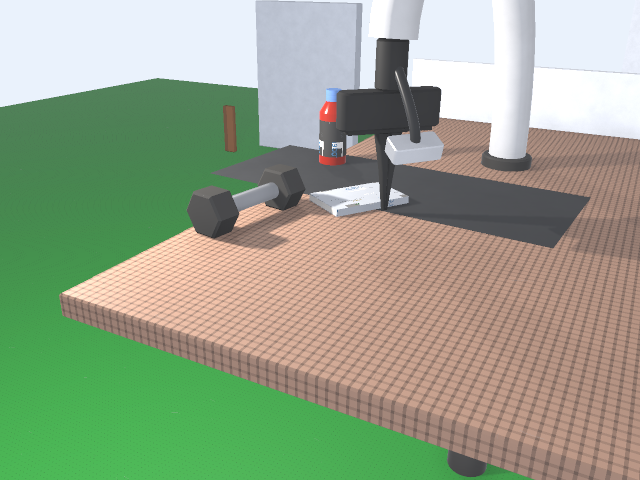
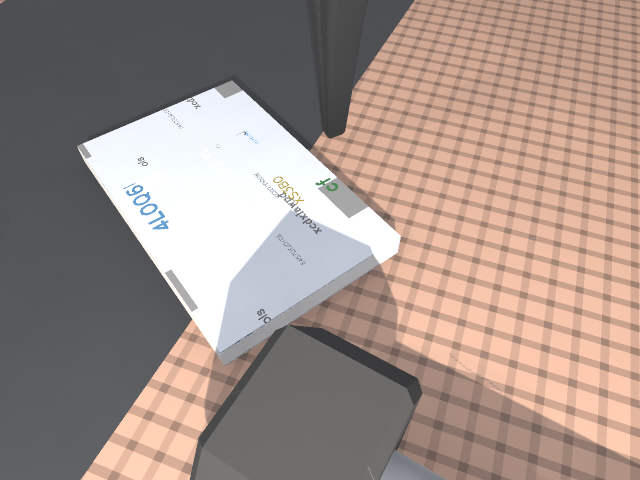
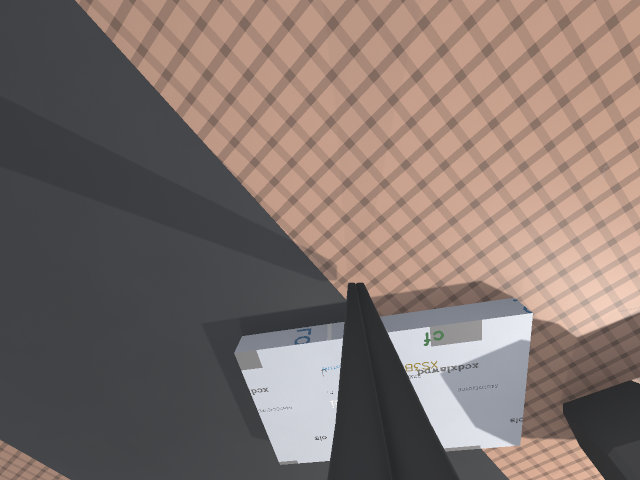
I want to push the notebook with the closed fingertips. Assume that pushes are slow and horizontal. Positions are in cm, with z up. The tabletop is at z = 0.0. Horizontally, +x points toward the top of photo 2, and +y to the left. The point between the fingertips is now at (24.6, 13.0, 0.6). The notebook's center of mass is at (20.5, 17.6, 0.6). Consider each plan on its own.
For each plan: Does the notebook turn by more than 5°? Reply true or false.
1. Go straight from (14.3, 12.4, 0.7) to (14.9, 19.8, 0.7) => true
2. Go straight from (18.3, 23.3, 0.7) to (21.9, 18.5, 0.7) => true
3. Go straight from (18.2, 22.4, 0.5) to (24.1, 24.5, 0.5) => true
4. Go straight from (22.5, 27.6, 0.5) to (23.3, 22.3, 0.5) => true
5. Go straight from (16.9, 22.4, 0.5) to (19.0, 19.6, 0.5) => false
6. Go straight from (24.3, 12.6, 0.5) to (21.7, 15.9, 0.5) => false
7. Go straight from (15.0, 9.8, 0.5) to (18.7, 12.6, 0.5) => true
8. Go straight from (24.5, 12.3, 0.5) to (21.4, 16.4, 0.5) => false
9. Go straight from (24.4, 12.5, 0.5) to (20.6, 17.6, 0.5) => false
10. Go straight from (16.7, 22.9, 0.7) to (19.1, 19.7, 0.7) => false
